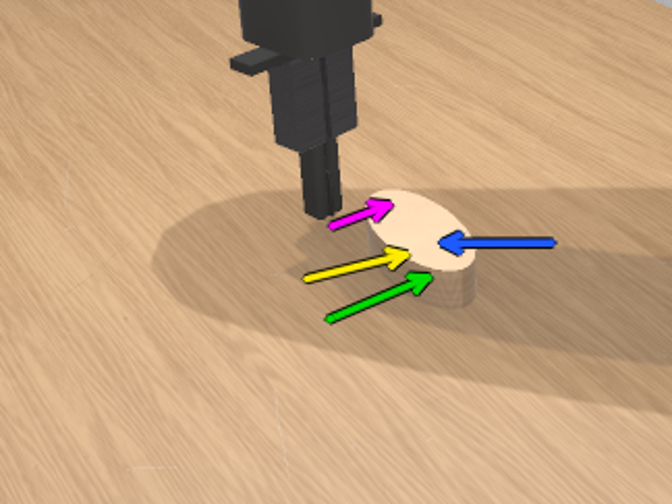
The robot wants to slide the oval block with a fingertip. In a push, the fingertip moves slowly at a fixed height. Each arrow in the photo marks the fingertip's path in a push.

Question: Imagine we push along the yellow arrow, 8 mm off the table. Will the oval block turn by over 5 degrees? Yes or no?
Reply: No
